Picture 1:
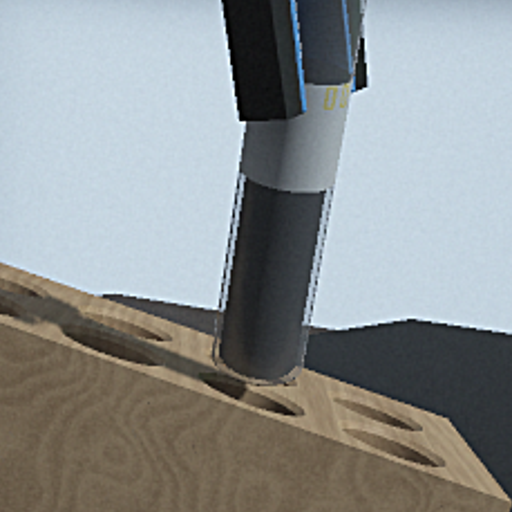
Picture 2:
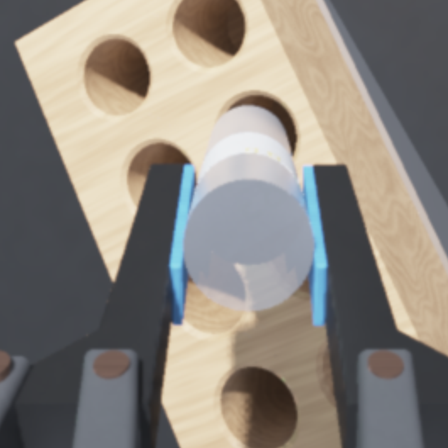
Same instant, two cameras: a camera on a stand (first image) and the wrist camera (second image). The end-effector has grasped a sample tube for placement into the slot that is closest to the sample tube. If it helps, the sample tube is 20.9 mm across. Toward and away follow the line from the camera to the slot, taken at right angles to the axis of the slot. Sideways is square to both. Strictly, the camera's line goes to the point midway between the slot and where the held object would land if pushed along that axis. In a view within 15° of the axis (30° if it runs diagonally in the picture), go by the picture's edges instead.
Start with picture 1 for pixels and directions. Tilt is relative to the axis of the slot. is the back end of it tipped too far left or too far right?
left
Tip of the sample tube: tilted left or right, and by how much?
Right by 8°
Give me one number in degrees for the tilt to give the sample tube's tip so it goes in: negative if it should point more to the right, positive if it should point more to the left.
+8°
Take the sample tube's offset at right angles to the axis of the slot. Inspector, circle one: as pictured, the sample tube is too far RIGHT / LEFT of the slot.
Left
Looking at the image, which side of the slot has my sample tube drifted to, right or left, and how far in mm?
Left, 1 mm
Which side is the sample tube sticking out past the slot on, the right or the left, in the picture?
left
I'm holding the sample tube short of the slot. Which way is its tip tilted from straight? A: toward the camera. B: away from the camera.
B
